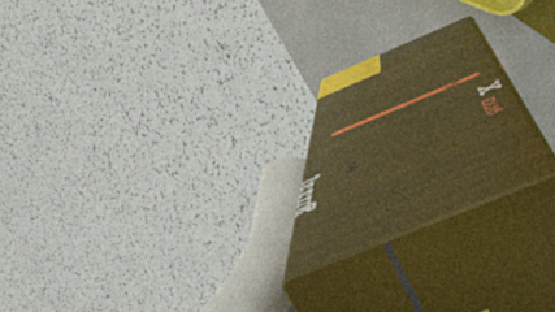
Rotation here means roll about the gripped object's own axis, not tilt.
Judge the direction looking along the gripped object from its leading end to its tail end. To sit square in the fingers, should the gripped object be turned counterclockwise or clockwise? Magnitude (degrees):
counterclockwise, 23.8°
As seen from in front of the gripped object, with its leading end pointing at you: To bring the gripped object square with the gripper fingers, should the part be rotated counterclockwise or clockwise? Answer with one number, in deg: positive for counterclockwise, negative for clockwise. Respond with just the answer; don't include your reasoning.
23.8
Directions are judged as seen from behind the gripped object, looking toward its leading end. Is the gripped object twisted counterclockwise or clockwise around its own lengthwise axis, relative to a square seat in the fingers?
counterclockwise
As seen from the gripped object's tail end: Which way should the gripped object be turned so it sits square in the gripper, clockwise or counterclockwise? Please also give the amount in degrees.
clockwise, 23.8°
